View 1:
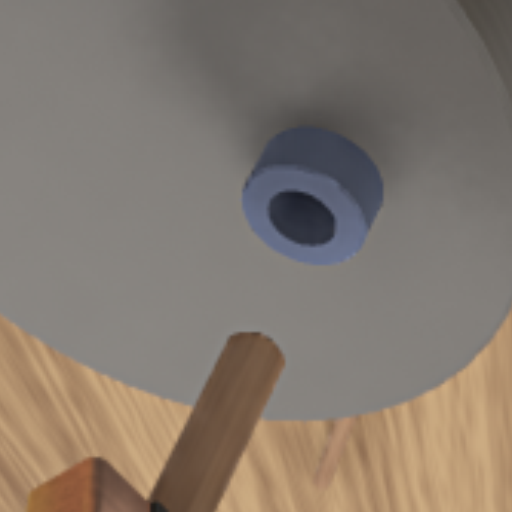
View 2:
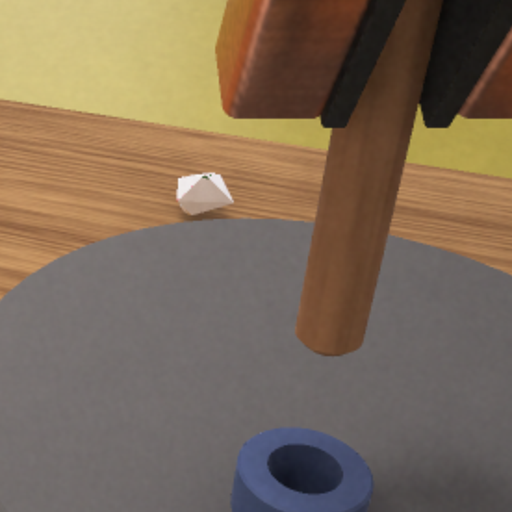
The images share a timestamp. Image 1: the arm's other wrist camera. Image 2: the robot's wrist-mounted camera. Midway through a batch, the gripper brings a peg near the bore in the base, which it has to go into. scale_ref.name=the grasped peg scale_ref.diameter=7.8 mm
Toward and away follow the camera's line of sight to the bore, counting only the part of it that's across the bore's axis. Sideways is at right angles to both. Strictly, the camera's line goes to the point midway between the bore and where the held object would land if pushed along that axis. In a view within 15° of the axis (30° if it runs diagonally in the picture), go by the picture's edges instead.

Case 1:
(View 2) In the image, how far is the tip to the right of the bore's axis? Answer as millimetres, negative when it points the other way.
-1

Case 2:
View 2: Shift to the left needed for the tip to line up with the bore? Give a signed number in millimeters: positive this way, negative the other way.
-1

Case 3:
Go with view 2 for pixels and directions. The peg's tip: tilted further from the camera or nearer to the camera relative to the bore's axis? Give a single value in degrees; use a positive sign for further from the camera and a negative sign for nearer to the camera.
0

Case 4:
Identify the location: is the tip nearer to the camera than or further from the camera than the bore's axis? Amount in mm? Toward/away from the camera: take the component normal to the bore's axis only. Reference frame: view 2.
3 mm nearer

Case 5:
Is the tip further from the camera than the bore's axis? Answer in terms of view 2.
No
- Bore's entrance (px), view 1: [301, 218]
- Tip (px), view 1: [259, 345]
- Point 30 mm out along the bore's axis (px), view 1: [214, 391]
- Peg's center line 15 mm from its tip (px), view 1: [213, 440]
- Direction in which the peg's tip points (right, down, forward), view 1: [0.39, -0.82, 0.42]
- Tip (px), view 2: [326, 344]
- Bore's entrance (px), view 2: [305, 468]
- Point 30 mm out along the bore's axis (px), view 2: [347, 273]
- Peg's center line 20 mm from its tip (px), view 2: [358, 190]
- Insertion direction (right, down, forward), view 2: [0.00, 0.83, 0.55]
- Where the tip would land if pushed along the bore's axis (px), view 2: [297, 479]
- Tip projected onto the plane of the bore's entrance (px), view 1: [320, 223]

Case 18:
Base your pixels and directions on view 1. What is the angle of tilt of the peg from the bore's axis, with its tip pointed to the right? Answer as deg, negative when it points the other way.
0

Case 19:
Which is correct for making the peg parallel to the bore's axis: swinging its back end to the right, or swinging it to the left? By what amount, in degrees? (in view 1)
0°
